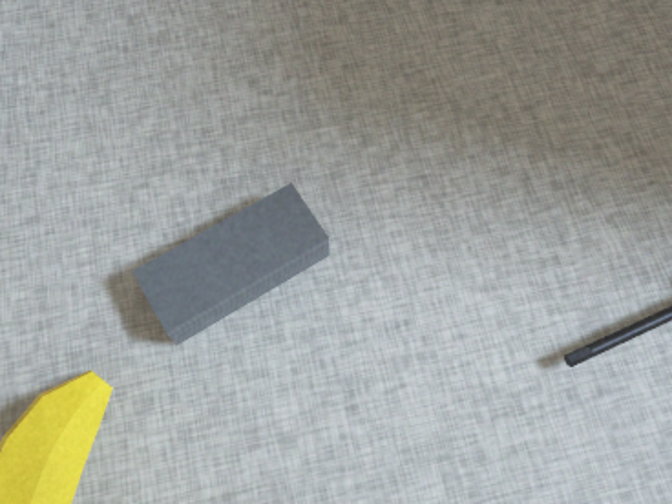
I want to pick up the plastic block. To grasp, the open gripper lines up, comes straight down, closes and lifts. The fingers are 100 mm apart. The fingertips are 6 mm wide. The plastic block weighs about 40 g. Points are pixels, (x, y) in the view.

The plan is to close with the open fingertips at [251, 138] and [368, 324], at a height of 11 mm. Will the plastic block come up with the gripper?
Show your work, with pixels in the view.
Way in: clear.
The fingers overlap it by 9 mm from their tips.
Width at the pads: 29 mm
Once gripped, the pads press on it head-on.
Weight: about 40 g
Center of mass: [234, 263], 35 mm horizontally from the middle of where it's gripped
The pads can hold that.
Answer: Yes
